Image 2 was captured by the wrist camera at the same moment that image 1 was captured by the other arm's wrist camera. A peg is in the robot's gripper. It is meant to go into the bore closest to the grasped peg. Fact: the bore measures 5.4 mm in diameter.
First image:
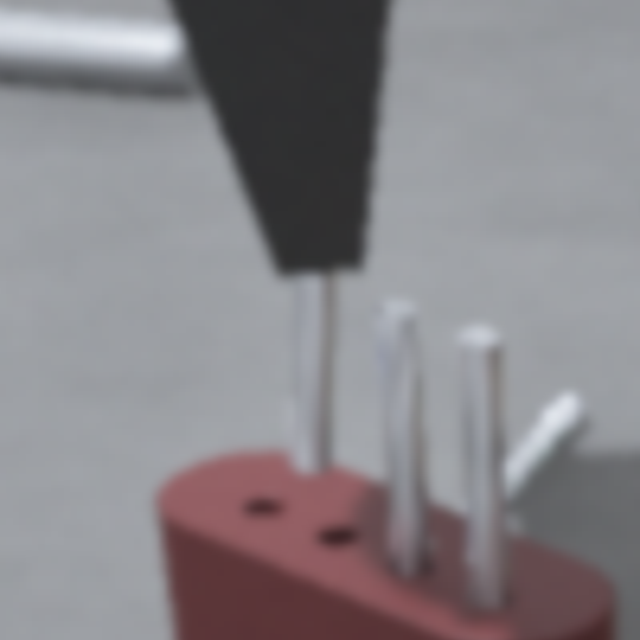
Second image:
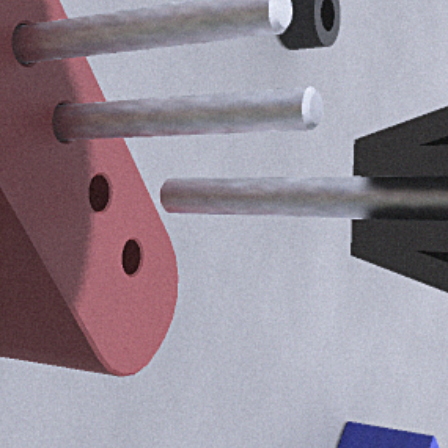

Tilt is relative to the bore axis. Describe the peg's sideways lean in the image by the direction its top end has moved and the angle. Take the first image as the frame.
Right, 6°

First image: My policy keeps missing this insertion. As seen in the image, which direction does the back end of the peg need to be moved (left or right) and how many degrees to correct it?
Left, 6 degrees
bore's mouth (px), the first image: (337, 535)
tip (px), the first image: (311, 469)
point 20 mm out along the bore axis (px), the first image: (324, 388)
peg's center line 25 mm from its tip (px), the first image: (315, 276)
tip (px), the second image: (167, 195)
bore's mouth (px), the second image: (100, 193)
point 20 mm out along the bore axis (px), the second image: (232, 194)
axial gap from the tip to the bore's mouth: 9.2 mm
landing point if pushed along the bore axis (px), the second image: (110, 195)
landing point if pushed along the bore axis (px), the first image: (317, 535)
